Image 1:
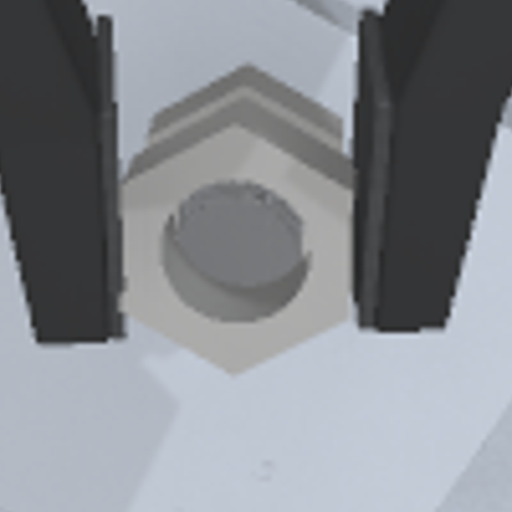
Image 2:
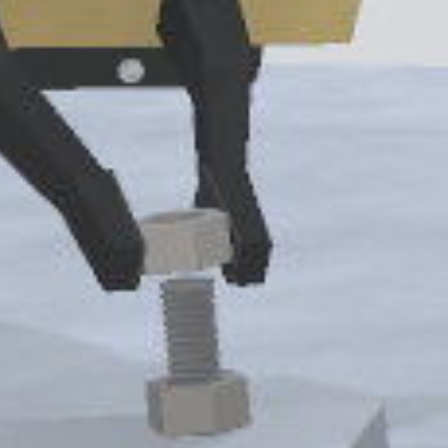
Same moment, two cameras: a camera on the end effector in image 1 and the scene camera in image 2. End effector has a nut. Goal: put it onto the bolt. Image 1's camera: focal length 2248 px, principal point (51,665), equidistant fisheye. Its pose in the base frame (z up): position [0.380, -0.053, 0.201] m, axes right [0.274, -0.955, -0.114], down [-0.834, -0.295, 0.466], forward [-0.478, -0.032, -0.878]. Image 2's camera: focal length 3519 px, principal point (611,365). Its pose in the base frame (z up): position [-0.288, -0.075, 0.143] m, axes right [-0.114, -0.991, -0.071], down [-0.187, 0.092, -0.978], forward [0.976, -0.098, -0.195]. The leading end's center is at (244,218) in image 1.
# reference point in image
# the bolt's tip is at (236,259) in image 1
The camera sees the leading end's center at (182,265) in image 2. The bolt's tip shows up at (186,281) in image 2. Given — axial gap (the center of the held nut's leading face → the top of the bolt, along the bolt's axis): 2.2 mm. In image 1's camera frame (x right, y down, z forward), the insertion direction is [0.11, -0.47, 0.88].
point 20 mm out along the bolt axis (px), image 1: (225,349)
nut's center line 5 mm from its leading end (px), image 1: (239,238)
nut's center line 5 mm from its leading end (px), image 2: (178,237)
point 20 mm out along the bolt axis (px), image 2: (175,168)
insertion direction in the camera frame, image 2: [0.07, 0.98, 0.20]
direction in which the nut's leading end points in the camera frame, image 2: [0.11, 0.97, 0.21]
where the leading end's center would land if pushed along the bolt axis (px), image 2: (183,277)
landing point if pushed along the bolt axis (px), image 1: (245,209)
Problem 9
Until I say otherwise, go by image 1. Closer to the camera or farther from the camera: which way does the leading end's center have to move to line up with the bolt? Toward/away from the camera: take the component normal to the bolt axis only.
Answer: farther
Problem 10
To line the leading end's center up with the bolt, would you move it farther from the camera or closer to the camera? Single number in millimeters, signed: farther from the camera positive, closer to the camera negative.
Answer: 3.9
